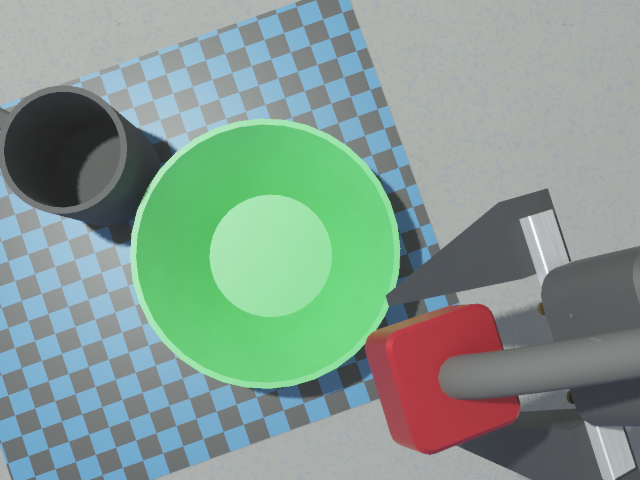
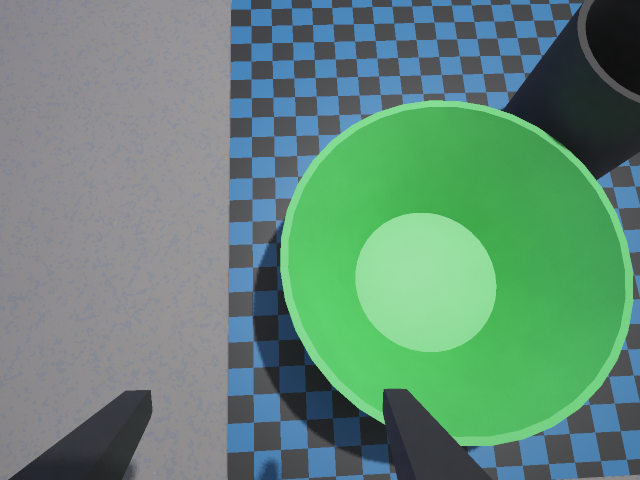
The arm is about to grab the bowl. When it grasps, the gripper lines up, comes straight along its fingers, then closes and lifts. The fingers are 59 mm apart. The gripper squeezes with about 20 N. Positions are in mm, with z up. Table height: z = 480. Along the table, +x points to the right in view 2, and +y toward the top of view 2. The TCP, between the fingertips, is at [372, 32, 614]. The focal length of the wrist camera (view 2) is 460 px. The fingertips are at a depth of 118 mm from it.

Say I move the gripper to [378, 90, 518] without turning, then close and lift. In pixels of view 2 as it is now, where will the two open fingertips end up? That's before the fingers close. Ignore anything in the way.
[239, 264] and [360, 264]

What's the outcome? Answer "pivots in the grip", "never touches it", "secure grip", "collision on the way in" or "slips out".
pivots in the grip

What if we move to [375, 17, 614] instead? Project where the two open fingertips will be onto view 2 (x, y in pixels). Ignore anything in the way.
[160, 465] and [399, 462]

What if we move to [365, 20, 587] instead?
[153, 437] and [348, 435]

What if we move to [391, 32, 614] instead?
[229, 400] and [458, 398]
